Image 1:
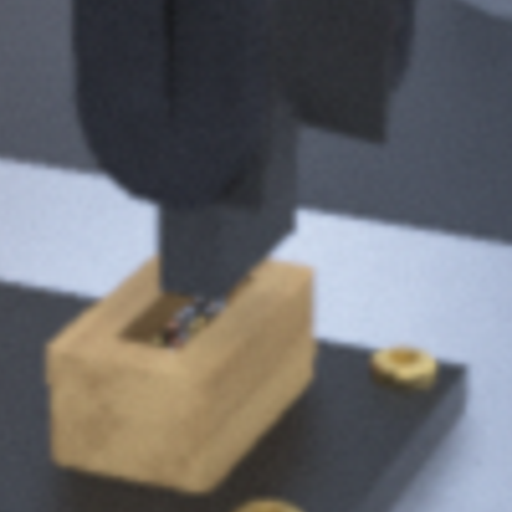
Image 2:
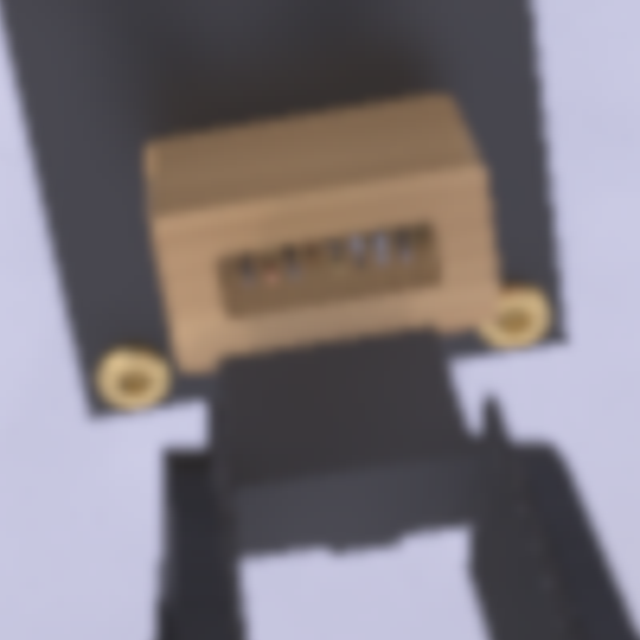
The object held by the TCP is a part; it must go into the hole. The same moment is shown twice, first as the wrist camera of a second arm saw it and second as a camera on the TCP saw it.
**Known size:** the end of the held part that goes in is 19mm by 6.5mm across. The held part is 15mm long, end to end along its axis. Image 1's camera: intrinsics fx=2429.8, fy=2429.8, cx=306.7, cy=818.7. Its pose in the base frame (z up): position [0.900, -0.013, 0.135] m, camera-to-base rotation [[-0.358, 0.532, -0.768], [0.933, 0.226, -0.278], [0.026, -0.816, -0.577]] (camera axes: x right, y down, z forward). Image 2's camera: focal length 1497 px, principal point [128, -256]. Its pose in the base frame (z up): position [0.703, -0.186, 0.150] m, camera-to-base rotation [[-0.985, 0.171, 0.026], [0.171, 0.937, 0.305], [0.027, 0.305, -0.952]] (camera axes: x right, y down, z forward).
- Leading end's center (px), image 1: [228, 261]
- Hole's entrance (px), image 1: [186, 306]
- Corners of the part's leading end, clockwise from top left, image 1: [155, 292], [236, 221], [298, 232], [220, 304]
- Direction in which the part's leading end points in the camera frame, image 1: [-0.02, 0.81, 0.58]
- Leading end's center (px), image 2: [330, 367]
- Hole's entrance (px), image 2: [329, 271]
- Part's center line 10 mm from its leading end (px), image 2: [349, 457]
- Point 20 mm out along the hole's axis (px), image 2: [370, 442]
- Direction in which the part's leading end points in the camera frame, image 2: [-0.02, -0.31, 0.95]
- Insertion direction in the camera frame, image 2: [-0.03, -0.30, 0.95]
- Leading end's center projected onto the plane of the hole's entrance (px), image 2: [319, 320]
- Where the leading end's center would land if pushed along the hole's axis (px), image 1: [228, 321]
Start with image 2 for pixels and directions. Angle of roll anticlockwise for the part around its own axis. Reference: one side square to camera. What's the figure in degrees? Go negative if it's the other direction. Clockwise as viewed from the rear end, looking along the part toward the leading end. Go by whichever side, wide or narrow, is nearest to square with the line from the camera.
-3
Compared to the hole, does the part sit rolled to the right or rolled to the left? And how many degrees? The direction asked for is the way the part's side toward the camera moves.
Right, 1 degree
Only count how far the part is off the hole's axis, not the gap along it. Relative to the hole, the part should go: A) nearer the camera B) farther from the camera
A
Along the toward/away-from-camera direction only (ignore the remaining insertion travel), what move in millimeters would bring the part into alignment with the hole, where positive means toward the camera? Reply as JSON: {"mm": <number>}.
{"mm": 4.9}
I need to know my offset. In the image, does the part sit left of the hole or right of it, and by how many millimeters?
Left of it, 1.8 mm
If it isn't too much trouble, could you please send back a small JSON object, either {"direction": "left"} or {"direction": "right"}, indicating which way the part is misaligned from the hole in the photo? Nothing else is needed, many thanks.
{"direction": "left"}
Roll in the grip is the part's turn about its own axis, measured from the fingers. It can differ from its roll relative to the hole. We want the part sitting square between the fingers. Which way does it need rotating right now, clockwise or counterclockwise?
It needs rotating clockwise, by 9°.
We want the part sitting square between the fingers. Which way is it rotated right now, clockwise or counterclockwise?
Right now it's rotated counterclockwise, by 9°.
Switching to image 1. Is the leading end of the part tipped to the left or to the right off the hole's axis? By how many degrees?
0 degrees
